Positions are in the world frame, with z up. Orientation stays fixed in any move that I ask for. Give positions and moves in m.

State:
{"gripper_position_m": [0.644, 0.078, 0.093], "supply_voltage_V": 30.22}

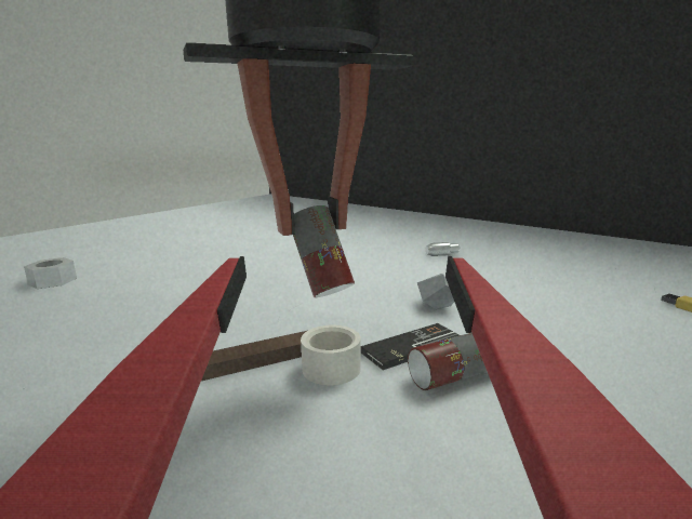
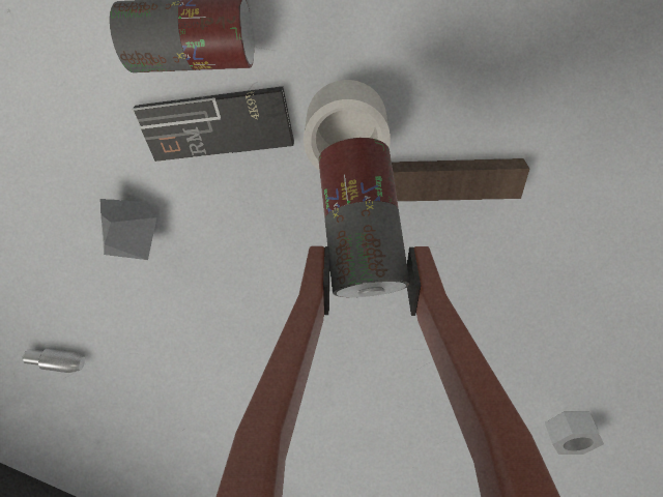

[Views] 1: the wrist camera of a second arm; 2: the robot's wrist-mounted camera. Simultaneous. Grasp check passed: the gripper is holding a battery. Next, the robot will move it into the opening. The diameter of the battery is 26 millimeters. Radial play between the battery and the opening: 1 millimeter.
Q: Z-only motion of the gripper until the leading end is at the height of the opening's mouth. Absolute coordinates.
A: [0.644, 0.078, 0.055]
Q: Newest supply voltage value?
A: 30.22 V
